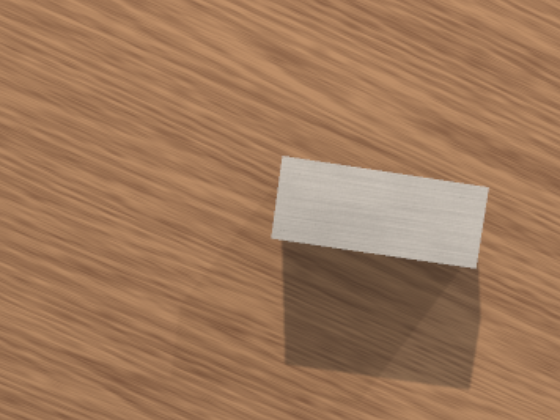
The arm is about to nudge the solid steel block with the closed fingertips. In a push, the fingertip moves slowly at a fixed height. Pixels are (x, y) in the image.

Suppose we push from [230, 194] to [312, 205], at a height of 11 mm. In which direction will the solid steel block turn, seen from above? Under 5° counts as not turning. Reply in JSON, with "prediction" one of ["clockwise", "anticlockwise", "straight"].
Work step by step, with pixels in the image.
In the image, it goes mostly right.
The center of mass is at [379, 214].
The push's line passes through the center of mass.
Pushing right, through the center of mass, slides it with almost no turn.
Answer: {"prediction": "straight"}
